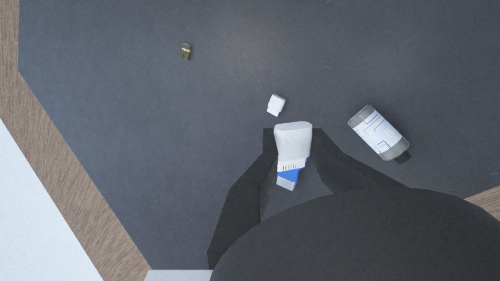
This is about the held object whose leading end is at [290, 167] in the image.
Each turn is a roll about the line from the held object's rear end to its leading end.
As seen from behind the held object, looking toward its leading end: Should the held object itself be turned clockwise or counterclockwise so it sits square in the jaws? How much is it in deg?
clockwise, 17 degrees

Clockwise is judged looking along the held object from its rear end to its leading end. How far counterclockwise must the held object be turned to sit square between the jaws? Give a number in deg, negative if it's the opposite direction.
-17
